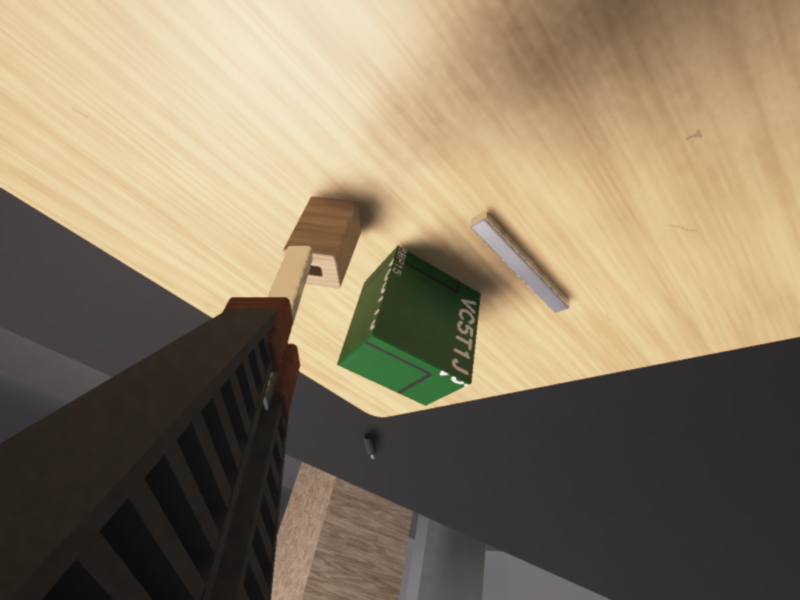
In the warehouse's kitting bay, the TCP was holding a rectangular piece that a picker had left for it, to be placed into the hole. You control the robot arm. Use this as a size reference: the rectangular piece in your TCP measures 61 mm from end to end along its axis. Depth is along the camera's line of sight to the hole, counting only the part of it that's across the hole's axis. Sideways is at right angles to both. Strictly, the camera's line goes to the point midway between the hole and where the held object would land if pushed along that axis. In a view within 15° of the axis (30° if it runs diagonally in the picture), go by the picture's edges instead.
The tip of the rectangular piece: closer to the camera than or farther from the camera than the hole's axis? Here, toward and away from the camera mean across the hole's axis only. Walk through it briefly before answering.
Leading end at (300, 253), hole at (312, 270)
Gap along the axis ≈ 12.1 mm
Pushed straight in, it lands at (312, 227)
Its miss has a component of 38.8 px closer to the camera
Scale that way ≈ 1.83 px/mm
Offset = 38.8 / 1.83 = 21.2 mm
Answer: closer
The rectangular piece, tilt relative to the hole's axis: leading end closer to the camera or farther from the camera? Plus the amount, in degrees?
farther, 20 degrees
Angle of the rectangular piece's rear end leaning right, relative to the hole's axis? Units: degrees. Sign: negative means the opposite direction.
4
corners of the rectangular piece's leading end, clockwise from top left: (287, 245), (311, 245), (313, 260), (289, 260)
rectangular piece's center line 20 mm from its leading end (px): (288, 288)
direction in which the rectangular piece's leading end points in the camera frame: [-0.01, -0.57, 0.82]
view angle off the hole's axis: 52 degrees
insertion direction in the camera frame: [0.21, -0.77, 0.61]
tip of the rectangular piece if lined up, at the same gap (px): (301, 295)
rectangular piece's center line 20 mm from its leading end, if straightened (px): (276, 302)
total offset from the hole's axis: 22.0 mm
